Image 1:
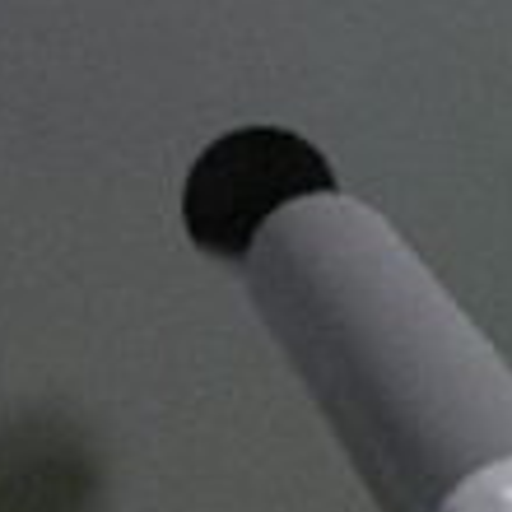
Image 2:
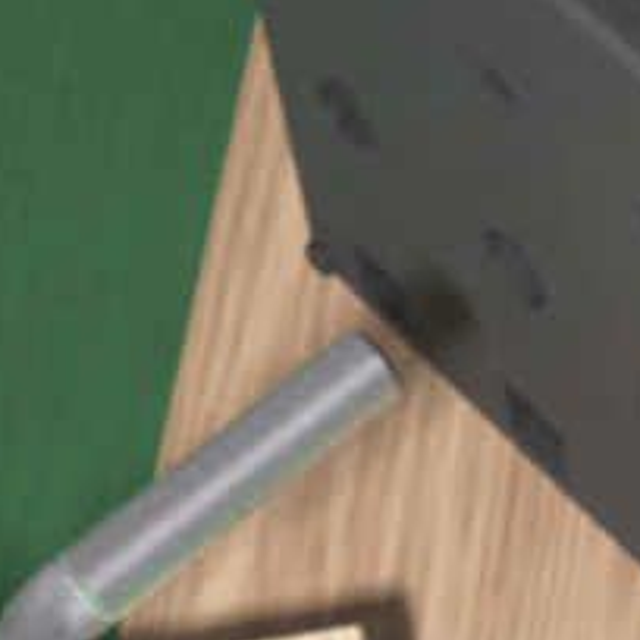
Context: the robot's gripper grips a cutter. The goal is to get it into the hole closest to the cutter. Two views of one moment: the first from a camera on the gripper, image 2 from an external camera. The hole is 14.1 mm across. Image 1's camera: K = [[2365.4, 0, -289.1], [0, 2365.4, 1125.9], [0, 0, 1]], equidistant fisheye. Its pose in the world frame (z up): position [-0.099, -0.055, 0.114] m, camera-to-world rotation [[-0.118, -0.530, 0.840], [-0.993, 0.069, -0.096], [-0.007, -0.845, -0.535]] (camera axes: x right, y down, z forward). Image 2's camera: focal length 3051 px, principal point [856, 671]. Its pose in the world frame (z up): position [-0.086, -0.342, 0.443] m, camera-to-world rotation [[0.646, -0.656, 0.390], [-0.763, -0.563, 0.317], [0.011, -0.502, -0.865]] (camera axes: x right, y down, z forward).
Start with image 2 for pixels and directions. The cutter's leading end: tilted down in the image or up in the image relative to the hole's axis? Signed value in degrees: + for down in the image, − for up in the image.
-3
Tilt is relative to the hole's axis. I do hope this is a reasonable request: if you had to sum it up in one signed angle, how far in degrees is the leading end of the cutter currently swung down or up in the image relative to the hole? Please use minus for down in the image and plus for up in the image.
+3°
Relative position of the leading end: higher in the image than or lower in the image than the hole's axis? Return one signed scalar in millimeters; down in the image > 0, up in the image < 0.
0
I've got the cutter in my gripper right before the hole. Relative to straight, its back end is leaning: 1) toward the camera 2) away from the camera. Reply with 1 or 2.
2
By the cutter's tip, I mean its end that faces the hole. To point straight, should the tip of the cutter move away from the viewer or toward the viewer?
away
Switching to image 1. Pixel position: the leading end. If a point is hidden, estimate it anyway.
[319, 264]
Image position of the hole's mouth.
[261, 203]
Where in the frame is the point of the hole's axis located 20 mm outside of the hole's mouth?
[315, 248]
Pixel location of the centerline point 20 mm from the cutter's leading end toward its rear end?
[383, 351]
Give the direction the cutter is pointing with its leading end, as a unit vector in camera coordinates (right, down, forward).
[0.00, -0.62, 0.79]
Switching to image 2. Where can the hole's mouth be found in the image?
[514, 269]
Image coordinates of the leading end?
[380, 358]
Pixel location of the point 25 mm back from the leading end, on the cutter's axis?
[246, 463]
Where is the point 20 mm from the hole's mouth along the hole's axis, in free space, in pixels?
[409, 342]
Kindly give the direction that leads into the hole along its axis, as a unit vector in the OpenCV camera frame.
[0.73, -0.58, 0.35]
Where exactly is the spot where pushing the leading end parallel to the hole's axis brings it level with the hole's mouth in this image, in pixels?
[510, 267]
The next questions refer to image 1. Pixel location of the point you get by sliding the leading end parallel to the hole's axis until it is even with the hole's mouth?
[252, 207]
